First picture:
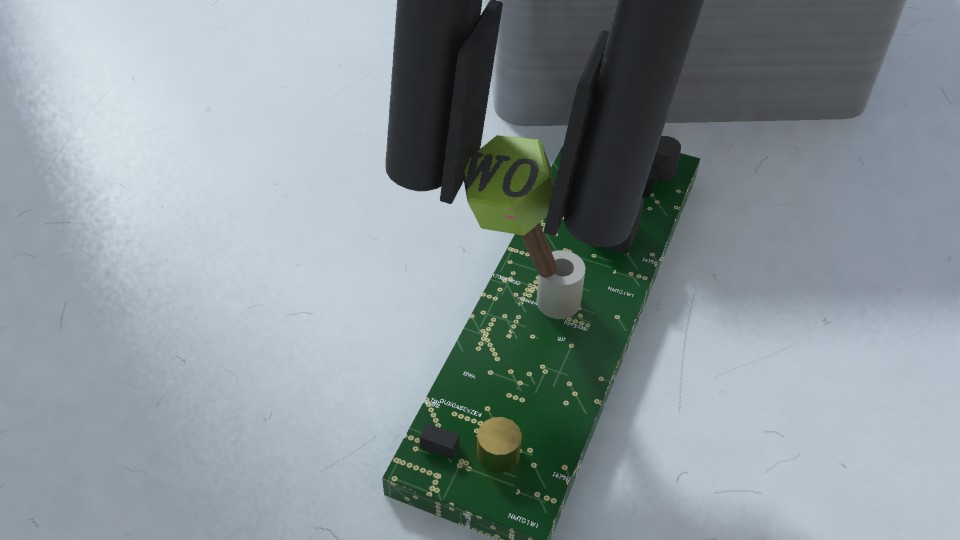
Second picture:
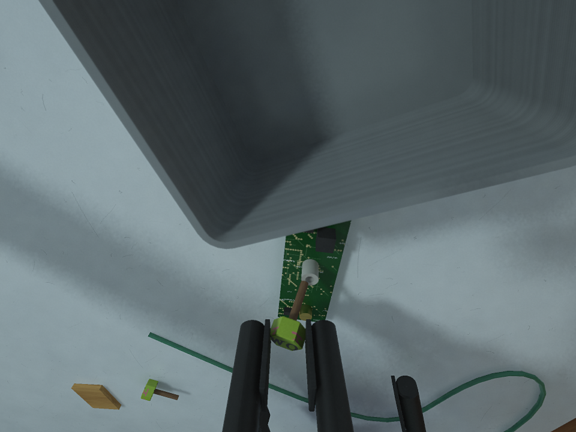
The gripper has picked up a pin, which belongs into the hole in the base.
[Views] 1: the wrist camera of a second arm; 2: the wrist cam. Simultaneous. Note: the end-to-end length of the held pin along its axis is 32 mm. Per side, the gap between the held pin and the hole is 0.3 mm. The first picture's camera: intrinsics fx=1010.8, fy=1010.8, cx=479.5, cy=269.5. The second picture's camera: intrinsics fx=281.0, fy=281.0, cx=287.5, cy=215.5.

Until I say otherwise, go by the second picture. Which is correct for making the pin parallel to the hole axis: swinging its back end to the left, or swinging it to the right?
Right
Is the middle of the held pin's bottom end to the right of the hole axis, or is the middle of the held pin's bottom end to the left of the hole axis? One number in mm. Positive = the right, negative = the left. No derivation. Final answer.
-2.6
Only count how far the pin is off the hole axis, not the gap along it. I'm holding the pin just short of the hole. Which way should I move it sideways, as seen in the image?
Right.
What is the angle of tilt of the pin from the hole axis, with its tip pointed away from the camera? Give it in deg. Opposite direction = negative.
-12.8
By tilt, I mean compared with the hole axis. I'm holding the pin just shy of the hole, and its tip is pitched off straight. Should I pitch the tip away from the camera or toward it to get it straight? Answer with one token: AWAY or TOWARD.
AWAY
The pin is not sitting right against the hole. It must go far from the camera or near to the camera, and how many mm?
Near to the camera, by 1.9 mm.
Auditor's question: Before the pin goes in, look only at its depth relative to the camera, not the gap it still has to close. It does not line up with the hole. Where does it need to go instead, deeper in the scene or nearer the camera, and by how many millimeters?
Nearer the camera, 1.9 mm
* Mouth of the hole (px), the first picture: (562, 267)
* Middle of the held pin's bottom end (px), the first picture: (547, 268)
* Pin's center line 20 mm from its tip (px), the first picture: (521, 209)
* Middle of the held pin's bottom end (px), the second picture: (304, 282)
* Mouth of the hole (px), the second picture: (309, 279)
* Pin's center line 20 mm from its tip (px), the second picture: (292, 318)
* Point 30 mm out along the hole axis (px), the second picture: (308, 331)
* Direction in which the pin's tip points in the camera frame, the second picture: [0.32, -0.70, 0.63]
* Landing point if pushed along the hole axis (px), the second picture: (304, 281)
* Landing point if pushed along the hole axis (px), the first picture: (546, 271)
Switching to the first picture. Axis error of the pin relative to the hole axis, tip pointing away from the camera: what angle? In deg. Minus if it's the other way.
10.1
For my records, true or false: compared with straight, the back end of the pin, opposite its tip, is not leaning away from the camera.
True
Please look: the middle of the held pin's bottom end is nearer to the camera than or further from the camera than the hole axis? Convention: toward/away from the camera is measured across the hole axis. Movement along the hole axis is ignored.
Nearer
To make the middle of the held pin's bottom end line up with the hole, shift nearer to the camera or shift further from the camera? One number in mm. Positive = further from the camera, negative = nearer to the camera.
1.4
